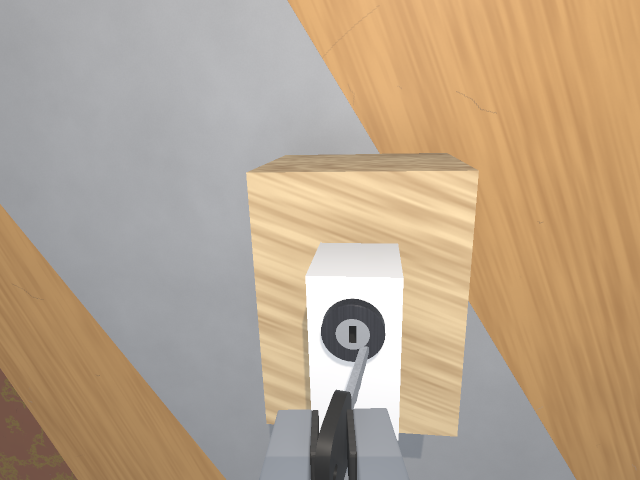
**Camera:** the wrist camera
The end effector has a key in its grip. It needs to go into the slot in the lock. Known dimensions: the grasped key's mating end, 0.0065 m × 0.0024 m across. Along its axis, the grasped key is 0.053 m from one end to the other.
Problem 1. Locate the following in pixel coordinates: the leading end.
[365, 349]

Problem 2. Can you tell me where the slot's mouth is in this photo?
[352, 334]

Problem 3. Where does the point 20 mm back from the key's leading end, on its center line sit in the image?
[353, 388]

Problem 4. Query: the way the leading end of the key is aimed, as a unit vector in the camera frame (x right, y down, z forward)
[0.26, -0.32, 0.91]

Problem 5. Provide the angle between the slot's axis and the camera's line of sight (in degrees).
31

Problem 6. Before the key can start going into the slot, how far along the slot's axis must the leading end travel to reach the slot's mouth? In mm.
9.5 mm

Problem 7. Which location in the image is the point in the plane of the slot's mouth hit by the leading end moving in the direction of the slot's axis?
[366, 334]

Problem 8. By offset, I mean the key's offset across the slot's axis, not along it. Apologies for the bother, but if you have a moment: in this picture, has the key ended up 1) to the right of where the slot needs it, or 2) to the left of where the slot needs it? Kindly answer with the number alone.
1

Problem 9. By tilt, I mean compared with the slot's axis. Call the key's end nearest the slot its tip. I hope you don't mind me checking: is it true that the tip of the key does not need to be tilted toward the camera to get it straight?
Yes

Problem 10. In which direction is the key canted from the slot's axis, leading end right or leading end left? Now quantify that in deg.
8° right

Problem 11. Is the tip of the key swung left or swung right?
It's swung right.

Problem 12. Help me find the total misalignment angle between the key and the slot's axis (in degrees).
9
